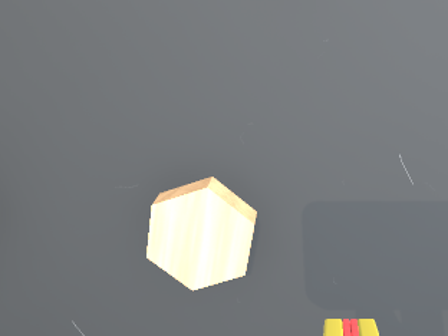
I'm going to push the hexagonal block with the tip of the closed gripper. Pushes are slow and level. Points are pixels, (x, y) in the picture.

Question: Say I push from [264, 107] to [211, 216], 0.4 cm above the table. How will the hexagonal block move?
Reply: It slides along with almost no turn.
